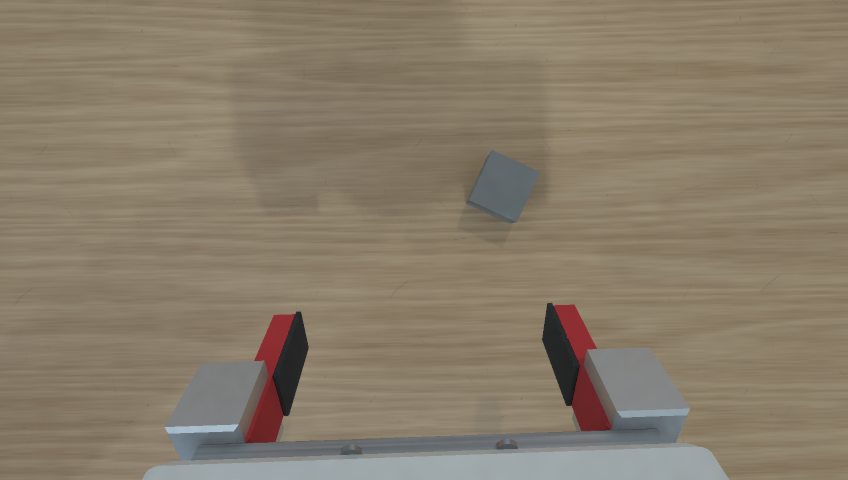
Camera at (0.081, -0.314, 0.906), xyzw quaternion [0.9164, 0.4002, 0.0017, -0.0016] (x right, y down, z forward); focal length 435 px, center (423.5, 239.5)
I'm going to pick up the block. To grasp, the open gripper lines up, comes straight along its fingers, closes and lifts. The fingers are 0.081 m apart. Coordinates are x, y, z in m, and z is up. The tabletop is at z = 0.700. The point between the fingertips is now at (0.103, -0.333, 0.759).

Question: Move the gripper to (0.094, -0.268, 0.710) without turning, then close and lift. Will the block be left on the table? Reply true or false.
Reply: false
